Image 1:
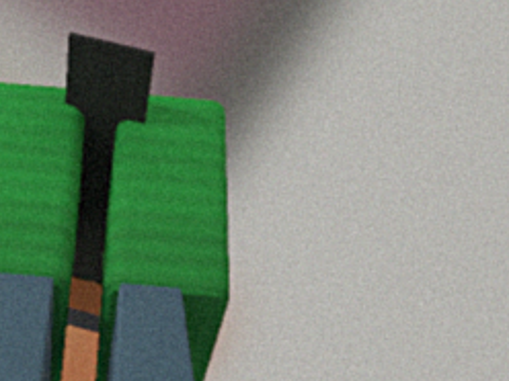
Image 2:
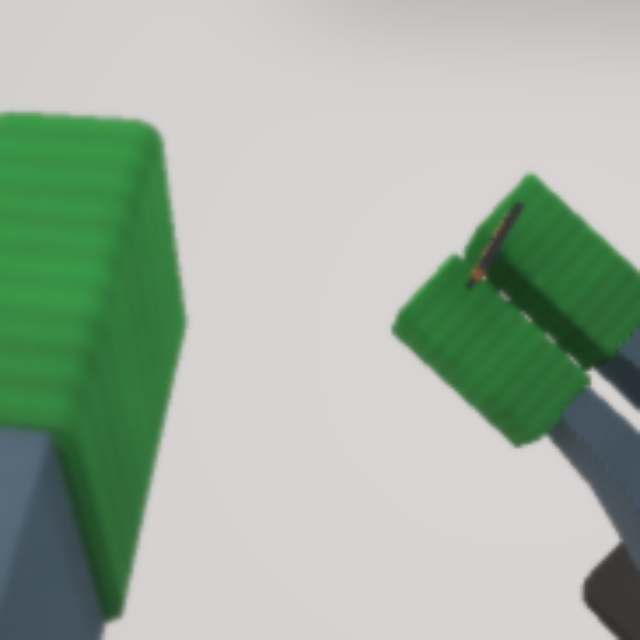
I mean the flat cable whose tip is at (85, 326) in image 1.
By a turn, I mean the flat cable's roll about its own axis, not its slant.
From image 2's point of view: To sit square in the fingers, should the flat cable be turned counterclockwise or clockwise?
clockwise
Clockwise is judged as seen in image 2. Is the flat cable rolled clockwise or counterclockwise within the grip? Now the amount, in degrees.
counterclockwise, 13 degrees
